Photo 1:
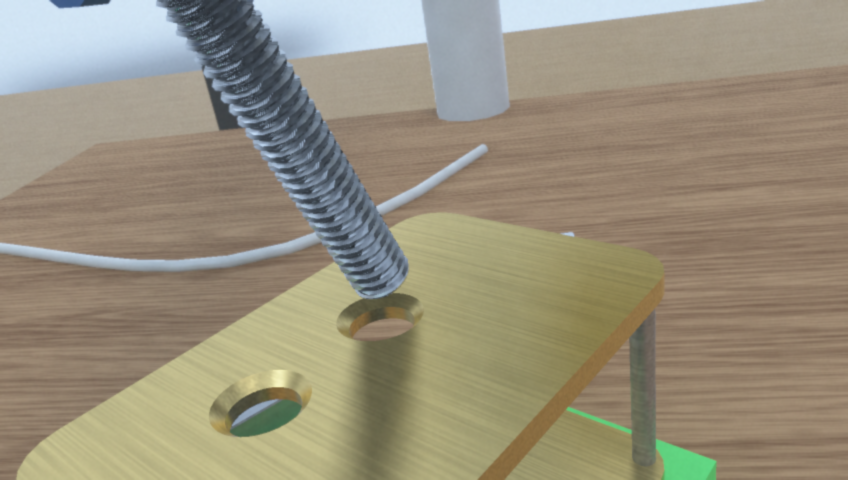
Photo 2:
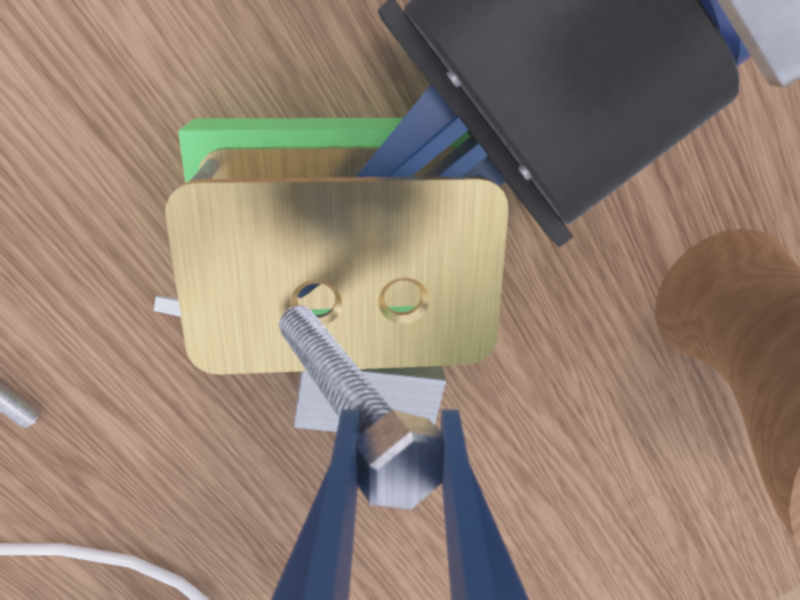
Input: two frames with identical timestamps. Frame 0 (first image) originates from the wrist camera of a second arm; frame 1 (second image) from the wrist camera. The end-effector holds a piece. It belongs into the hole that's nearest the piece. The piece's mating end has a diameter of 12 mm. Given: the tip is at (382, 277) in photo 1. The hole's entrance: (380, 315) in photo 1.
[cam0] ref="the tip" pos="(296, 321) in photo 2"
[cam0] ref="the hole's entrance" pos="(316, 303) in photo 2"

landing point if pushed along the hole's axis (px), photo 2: (296, 316)
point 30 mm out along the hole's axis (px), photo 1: (348, 162)
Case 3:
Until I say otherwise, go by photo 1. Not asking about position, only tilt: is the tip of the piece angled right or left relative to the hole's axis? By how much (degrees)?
17° right
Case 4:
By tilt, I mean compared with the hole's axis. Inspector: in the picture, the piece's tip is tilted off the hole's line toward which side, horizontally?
Right
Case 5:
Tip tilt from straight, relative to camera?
14° away from the camera.
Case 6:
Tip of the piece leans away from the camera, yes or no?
Yes
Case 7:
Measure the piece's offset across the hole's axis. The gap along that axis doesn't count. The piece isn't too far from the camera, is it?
Yes, it is.
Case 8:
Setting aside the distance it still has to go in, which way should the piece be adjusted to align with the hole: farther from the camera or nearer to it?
Nearer
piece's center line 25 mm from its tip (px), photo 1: (321, 182)
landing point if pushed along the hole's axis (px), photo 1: (386, 294)
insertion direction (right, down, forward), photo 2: [-0.09, -0.42, 0.90]
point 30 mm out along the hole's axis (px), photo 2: (312, 349)
